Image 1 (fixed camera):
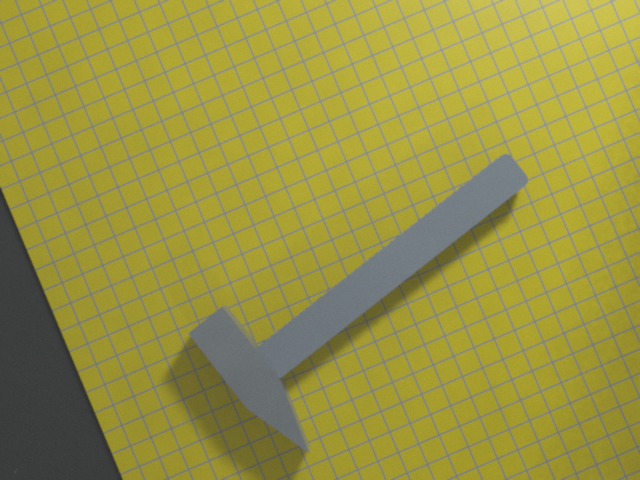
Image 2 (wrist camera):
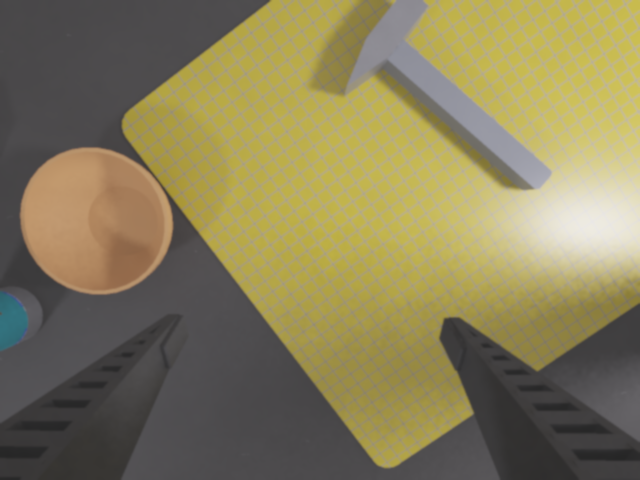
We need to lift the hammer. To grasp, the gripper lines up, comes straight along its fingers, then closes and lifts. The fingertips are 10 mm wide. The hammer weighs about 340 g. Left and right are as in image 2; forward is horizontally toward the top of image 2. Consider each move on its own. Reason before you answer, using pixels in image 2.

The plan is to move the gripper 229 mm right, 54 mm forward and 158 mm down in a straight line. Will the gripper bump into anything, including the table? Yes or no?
Path of the gripper's tip: [314, 326] to [577, 197]
Height above the table: 180 mm to 22 mm
Nothing is in the way.
Answer: No

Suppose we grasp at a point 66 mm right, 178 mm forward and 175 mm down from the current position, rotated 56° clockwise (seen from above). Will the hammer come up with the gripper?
Open fingertips: [362, 9] and [416, 102]
Their height above the table: 5 mm
Way in: clear.
The fingers overlap it by 21 mm from their tips.
Width at the pads: 54 mm
Once gripped, the pads press on it about 15° from head-on.
Weight: about 340 g
Center of mass: [395, 50]
The pads can hold that.
Answer: Yes

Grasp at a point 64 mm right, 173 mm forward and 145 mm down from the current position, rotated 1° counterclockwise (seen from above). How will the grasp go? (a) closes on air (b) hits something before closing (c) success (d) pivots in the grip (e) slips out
Open fingertips: [338, 43] and [454, 44]
Their height above the table: 35 mm
Way in: clear.
Between the pads: nothing. They close 11 mm short of it.
Answer: a

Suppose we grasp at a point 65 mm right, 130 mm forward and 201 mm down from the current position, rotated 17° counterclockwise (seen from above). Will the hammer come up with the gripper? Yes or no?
Open fingertips: [336, 134] and [426, 107]
Their height above the table: -21 mm
Way in: a finger hits the hammer at [453, 112].
Answer: No

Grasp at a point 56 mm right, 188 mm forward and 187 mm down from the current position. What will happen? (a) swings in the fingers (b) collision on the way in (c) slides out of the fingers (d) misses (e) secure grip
Open fingertips: [326, 49] and [426, 52]
Their height above the table: -7 mm
Way in: a finger hits the table at [320, 54].
Answer: b

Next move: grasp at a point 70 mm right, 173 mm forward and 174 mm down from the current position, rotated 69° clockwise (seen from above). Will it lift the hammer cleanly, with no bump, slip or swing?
Open fingertips: [377, 9] and [411, 112]
Their height above the table: 6 mm
Way in: clear.
The fingers overlap it by 20 mm from their tips.
Width at the pads: 42 mm
Once gripped, the pads press on it about 10° from head-on.
Weight: about 340 g
Center of mass: [395, 50]
The pads can hold that.
Answer: Yes.
